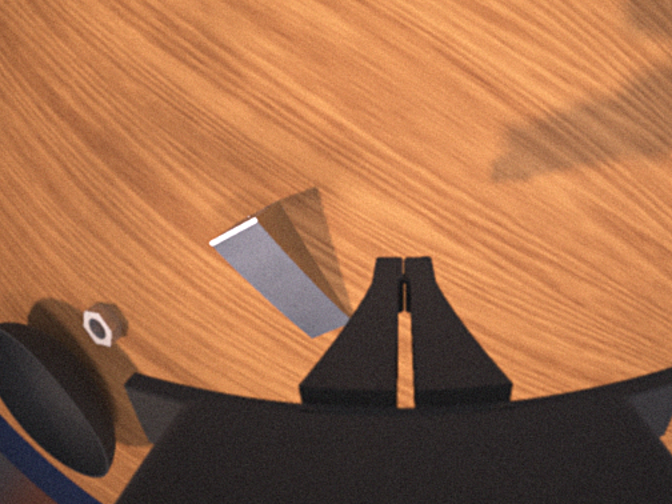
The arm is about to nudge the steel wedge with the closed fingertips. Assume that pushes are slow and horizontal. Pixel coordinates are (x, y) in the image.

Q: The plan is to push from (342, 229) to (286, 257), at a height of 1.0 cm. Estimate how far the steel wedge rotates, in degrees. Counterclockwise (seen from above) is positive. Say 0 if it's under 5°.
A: 0

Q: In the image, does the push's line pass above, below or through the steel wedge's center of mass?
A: Through it

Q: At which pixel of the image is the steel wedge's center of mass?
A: (278, 263)

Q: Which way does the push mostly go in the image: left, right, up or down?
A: left
